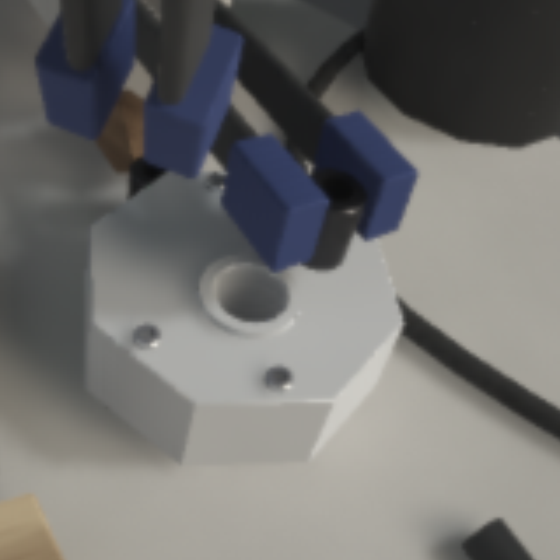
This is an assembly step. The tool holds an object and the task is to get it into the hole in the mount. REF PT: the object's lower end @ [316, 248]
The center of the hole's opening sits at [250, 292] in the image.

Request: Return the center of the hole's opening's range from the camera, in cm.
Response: 19.0 cm

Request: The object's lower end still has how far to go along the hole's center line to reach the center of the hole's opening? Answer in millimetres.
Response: 7.8 mm

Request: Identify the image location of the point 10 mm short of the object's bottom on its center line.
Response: [327, 214]

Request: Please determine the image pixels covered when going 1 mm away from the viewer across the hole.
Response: 3.6

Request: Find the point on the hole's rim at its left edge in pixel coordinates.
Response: [216, 282]

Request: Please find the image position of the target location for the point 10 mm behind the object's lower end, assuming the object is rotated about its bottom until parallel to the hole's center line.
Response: [326, 214]

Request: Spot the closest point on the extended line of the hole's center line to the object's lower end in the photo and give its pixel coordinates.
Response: [257, 266]

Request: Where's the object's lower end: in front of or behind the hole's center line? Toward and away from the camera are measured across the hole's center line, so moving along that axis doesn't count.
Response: behind

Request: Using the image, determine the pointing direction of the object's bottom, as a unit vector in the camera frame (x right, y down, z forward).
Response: [-0.10, 0.74, 0.67]

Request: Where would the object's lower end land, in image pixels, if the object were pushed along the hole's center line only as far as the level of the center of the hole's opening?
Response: [308, 273]

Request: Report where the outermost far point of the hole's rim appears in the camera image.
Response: [258, 267]
